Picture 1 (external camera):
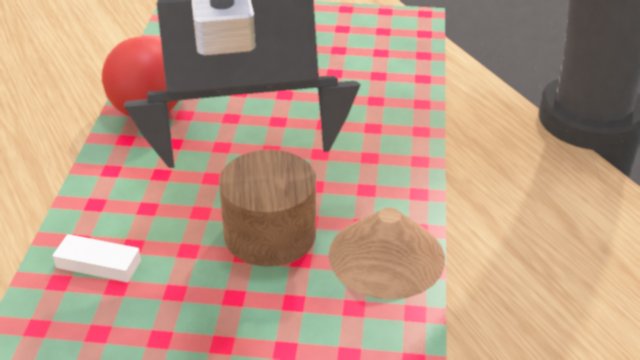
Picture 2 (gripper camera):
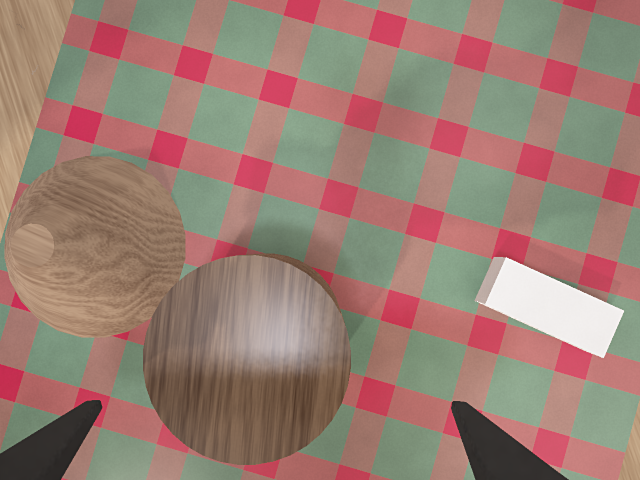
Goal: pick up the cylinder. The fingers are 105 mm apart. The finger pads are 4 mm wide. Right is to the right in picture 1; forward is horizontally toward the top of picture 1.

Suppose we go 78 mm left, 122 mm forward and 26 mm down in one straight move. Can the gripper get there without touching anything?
Yes.
